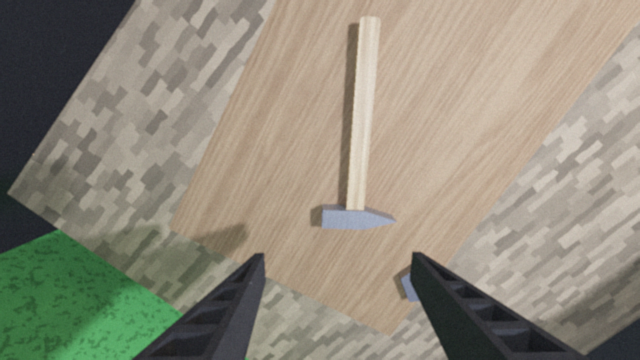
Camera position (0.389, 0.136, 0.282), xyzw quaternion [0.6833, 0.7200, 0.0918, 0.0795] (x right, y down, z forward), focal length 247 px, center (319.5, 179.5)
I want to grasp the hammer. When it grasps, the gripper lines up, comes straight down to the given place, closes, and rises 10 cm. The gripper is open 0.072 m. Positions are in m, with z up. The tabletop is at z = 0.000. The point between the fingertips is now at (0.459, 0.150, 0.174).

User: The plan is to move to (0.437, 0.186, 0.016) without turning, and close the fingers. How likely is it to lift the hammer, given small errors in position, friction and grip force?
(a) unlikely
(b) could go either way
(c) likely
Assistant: b

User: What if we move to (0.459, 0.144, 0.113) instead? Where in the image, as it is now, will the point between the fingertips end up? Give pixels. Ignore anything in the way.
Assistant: (323, 218)

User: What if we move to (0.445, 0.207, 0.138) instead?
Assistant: (425, 217)

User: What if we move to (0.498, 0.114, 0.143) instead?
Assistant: (274, 290)
